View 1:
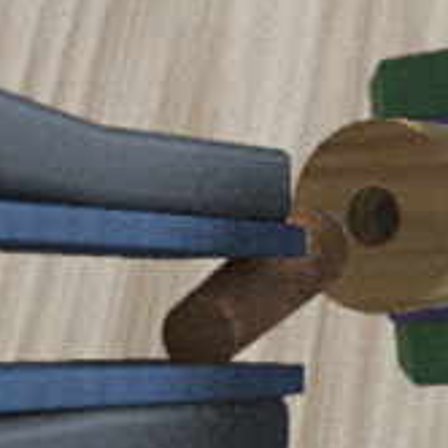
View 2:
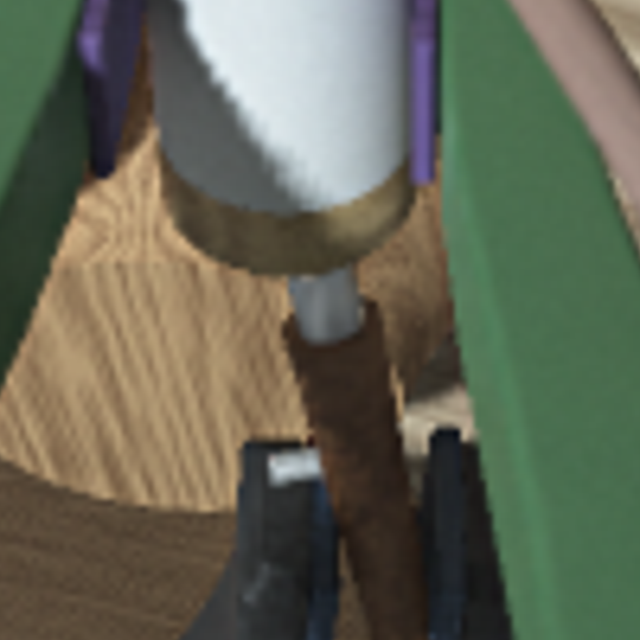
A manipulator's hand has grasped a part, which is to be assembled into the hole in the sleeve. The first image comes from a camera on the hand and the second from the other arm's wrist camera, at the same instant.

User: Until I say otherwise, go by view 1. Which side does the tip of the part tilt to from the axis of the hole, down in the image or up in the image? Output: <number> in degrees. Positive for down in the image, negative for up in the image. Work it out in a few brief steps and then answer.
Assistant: Tip at [320, 237]
30 mm back along its center line: [213, 323]
If it were straight, that would be at [80, 247]
The difference has a component of 77.8 px down in the image
At about 15.39 px/mm, that's 77.8 / 15.39 = 5.1 mm
Its back end leans asin(5.1 / 30) = 10° that way, so its tip points up in the image
Answer: -10

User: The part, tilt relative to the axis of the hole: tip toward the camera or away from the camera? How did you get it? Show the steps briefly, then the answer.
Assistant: Tip at [320, 237]
30 mm back along its center line: [213, 323]
If it were straight, that would be at [80, 247]
The difference has a component of 111.7 px toward the camera
At about 12.0 px/mm, that's 111.7 / 12.0 = 9.3 mm
Its back end leans asin(9.3 / 30) = 18° that way, so its tip points away from the camera
Answer: away
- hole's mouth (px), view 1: [373, 216]
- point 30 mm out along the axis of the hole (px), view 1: [162, 221]
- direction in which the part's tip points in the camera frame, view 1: [0.31, -0.21, 0.93]
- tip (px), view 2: [317, 258]
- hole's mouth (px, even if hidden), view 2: [290, 175]
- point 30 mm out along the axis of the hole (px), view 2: [300, 442]
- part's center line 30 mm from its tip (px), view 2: [395, 598]
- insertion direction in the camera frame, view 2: [0.03, -0.72, -0.69]
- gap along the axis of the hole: 8.8 mm
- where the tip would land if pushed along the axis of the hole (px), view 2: [314, 174]
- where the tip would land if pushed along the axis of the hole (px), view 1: [373, 235]
